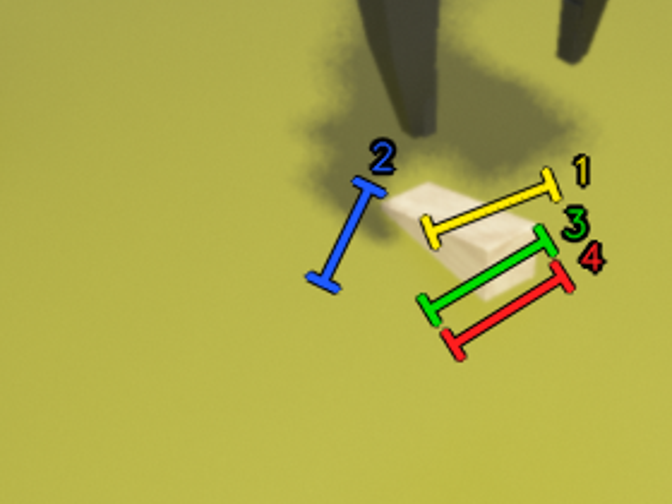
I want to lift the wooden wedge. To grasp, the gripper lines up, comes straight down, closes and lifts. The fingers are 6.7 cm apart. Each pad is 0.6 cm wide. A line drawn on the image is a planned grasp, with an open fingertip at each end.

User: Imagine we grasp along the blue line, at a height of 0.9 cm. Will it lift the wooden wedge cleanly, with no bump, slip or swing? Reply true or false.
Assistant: false
